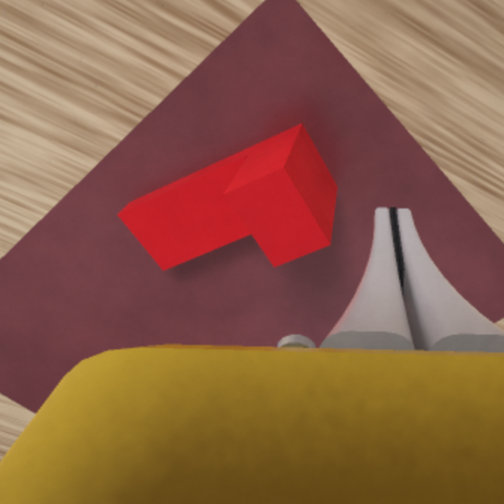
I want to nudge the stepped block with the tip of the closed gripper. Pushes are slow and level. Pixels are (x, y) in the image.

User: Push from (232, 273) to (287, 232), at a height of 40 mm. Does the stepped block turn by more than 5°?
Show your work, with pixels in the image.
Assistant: In the image, it goes mostly right.
The center of mass is at (252, 198). Projected to the push's height, it's at (243, 217).
The push's line passes below the center of mass.
Pushing right, below the center of mass, turns it counterclockwise.
Answer: Yes
